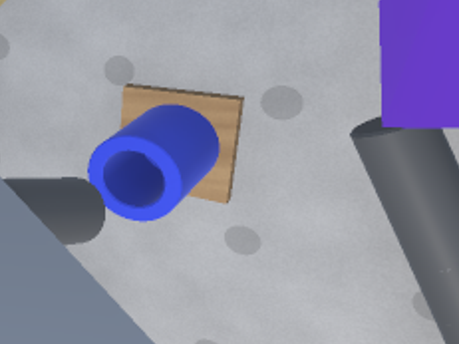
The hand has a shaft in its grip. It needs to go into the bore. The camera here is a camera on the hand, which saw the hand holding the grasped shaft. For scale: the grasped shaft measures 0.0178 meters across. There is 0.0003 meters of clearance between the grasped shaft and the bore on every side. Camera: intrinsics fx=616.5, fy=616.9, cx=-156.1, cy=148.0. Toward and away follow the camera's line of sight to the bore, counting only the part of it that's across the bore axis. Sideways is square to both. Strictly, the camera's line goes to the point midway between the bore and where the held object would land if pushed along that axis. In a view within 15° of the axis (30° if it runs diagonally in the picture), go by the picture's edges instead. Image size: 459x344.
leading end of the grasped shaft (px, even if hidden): (76, 210)
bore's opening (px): (131, 179)
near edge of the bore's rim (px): (153, 161)
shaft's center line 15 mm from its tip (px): (41, 212)
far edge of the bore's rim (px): (111, 195)
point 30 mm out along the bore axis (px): (87, 217)
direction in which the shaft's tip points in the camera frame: [0.82, 0.02, 0.58]
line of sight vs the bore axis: 31 degrees
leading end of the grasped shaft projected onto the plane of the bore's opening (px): (129, 166)
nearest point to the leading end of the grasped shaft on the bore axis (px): (79, 224)

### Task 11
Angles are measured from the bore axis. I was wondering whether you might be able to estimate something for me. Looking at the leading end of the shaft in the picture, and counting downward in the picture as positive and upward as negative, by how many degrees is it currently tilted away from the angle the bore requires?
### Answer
+19°
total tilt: 21 degrees
